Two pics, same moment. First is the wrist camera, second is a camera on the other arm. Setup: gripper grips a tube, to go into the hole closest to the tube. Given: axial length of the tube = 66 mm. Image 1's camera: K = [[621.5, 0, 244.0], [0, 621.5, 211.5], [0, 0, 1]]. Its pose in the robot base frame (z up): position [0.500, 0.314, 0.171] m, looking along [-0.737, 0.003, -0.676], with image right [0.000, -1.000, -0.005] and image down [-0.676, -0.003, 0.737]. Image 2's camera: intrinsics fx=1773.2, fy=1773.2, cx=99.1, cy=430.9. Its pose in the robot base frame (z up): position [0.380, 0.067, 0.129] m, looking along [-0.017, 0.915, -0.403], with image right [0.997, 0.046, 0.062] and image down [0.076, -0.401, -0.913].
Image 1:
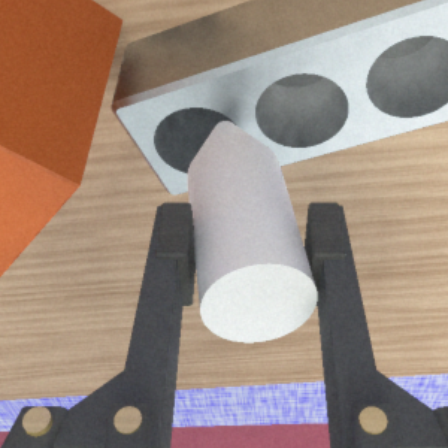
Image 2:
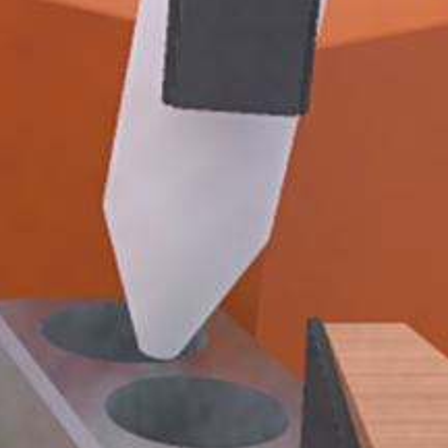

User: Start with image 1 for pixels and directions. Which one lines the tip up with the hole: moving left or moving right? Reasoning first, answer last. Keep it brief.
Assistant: Tip at (225, 130), hole at (198, 143)
Gap along the axis ≈ 0.7 mm
Pushed straight in, it lands at (225, 128)
Its miss has a component of 25.6 px right
Scale that way ≈ 3.42 px/mm
Offset = 25.6 / 3.42 = 7.5 mm
Answer: Left

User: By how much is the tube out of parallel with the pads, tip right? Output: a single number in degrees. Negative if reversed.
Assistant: -8

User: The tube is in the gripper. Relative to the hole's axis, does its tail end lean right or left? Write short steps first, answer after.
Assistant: Tip at (225, 130)
50 mm back along its center line: (248, 251)
If it were straight, that would be at (219, 268)
The difference has a component of 27.2 px right
At about 4.32 px/mm, that's 27.2 / 4.32 = 6.3 mm
Its tail end leans asin(6.3 / 50) = 7° that way, so its tip points left
Answer: Right

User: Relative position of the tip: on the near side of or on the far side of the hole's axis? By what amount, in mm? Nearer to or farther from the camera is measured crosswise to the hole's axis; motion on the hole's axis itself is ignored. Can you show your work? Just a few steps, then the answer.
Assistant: Image 1: tip at (225, 130), hole at (198, 143)
Image 2: tip at (159, 348), hole at (123, 331)
Let g be the gap along the axis, d the offset away from image 1's camera, and s the offset to the right in image 1
s ≈ 7.5 mm
In image 1 it looks -4.4 mm out along the axis: 0.66 g + 0.75 d - 0.02 s = -4.4
In image 2 it looks -2.2 mm out along the axis: 0.94 g + 0.03 d - 0.35 s = -2.2
Solving: g = 0.7 mm, d = -6.2 mm
Answer: 6.2 mm to the near side

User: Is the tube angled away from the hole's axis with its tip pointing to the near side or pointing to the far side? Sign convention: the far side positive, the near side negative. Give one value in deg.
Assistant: 7

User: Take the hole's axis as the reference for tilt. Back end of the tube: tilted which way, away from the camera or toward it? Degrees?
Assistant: Toward the camera, 7°
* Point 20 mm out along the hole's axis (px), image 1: (194, 191)
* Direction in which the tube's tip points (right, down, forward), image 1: [-0.13, -0.65, 0.75]
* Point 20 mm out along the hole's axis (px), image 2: (132, 209)
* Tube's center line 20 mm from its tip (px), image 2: (183, 231)
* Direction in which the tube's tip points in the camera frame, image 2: [-0.16, 0.84, 0.52]
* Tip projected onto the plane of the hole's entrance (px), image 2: (158, 352)

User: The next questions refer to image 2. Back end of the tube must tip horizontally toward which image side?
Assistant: Left

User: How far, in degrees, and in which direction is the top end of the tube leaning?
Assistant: 6° to the right
